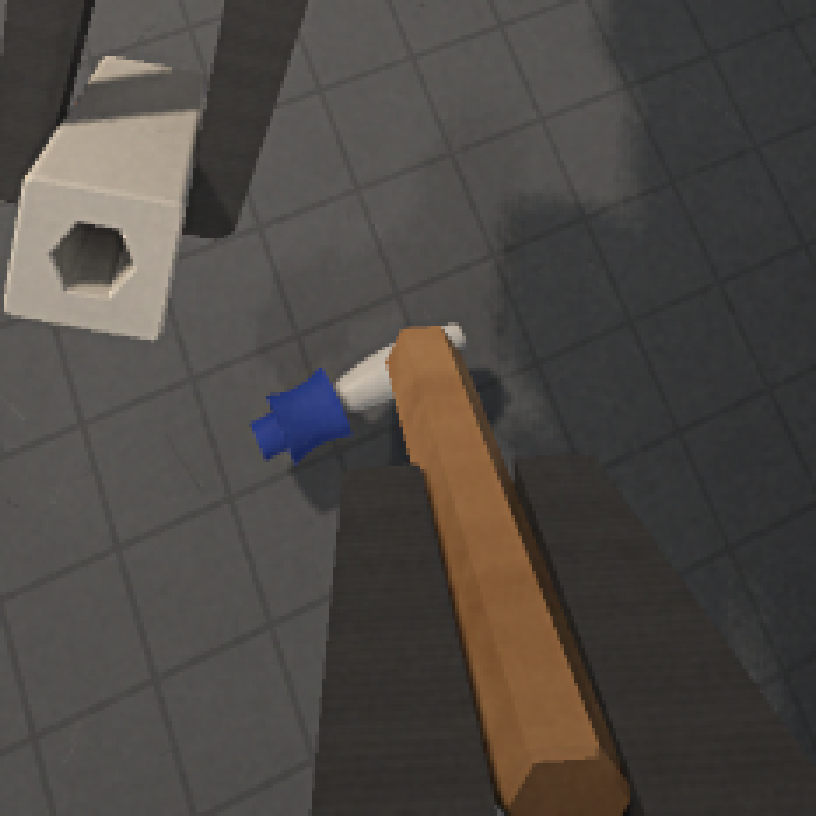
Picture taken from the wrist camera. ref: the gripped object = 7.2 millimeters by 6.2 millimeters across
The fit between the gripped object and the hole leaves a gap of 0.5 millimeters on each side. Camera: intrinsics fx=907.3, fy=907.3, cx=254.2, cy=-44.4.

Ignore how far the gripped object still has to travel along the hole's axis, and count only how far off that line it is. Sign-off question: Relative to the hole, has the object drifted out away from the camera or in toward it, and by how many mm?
Out away from the camera, 6.7 mm

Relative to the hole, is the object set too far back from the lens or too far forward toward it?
Too far back from the lens, 6.7 mm.

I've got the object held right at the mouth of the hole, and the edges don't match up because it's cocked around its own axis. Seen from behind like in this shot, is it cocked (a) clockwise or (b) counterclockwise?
b

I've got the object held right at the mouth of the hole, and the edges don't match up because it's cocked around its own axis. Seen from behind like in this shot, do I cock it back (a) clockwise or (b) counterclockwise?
a

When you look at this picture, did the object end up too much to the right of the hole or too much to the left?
right

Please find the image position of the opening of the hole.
x=92, y=260

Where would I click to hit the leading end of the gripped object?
x=422, y=355

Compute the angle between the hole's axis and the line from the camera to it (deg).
28°

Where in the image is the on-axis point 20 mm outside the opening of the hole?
x=46, y=384

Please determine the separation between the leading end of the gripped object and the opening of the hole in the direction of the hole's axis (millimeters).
5.4 mm

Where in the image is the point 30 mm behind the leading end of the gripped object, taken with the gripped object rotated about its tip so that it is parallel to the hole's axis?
x=513, y=639

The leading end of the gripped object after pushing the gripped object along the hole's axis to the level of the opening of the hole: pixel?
x=412, y=324
